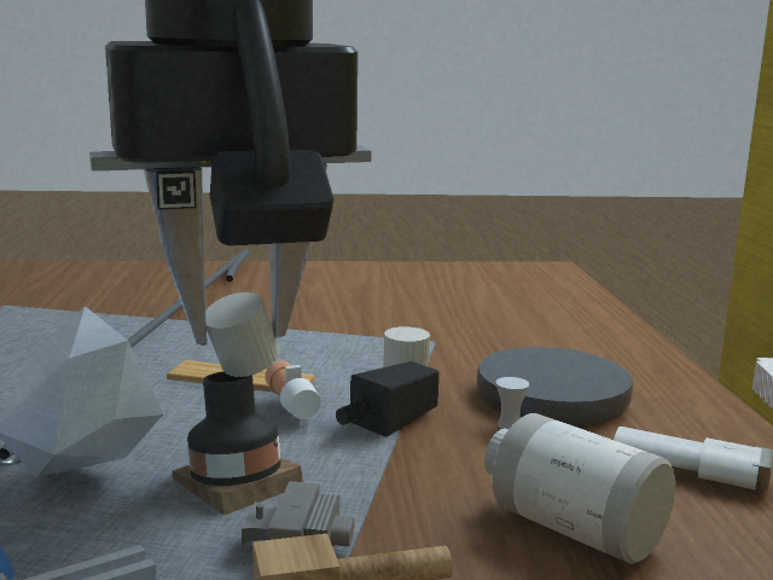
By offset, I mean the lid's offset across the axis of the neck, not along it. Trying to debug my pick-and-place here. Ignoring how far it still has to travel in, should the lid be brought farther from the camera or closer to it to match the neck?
Closer
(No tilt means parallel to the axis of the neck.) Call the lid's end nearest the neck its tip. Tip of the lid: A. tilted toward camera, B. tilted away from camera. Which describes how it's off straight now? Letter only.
B
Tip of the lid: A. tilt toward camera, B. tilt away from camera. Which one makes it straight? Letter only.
A
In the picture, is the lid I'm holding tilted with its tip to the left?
No
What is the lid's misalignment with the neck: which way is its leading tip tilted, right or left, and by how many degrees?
Right, 13 degrees
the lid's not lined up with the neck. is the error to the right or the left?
to the right
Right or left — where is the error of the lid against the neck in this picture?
Right
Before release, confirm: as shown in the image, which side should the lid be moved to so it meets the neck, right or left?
Left
